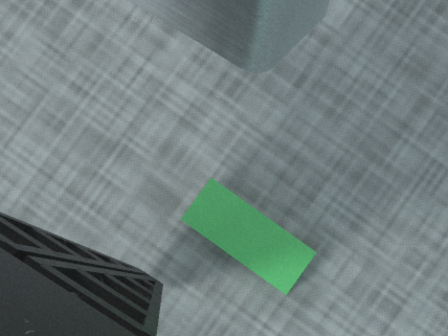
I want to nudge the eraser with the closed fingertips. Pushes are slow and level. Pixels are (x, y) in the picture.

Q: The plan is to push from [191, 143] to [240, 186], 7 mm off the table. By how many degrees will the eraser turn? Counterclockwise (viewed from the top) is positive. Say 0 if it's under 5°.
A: 0
